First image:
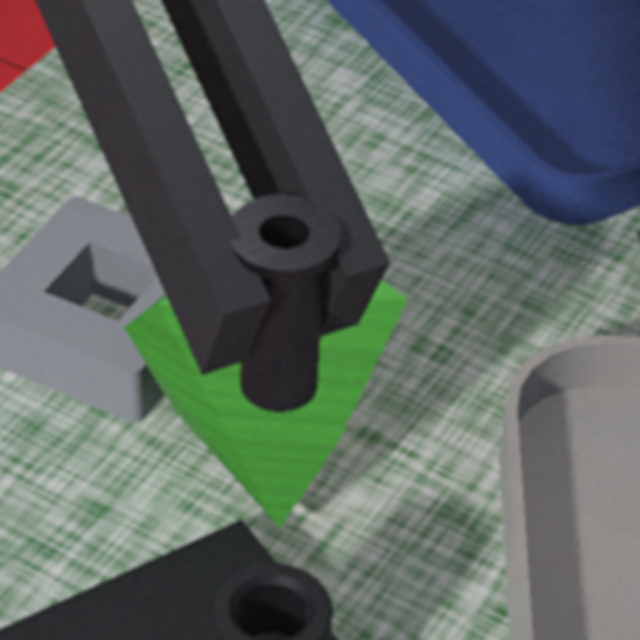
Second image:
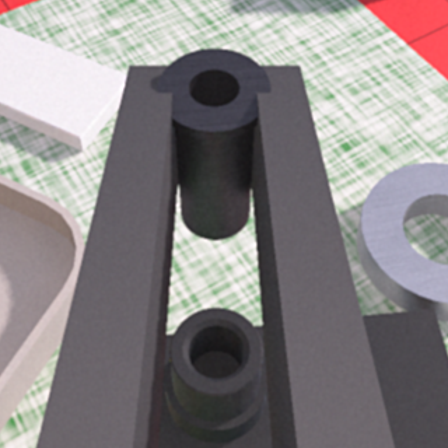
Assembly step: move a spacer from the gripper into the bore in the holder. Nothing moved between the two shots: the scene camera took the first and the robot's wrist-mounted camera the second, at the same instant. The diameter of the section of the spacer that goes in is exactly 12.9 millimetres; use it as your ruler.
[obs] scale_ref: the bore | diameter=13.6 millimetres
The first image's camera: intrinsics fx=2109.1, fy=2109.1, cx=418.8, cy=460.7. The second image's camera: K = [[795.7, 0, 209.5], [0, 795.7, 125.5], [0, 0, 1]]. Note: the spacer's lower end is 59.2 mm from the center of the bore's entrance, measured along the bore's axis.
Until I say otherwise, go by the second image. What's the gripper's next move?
It's lined up and straight, so push it straight in.
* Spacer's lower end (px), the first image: [279, 384]
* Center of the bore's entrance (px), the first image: [271, 608]
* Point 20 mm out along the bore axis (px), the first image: [273, 538]
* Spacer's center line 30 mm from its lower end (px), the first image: [283, 247]
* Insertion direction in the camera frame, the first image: [-0.07, 0.67, 0.74]
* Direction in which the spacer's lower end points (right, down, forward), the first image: [-0.07, 0.67, 0.74]
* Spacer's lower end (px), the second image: [215, 210]
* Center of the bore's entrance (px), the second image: [216, 349]
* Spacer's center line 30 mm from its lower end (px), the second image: [214, 101]
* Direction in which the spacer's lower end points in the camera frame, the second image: [0.01, 0.65, 0.76]
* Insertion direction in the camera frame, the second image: [0.01, 0.64, 0.77]
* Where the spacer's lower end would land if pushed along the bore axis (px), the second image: [215, 348]
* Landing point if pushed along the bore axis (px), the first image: [273, 608]
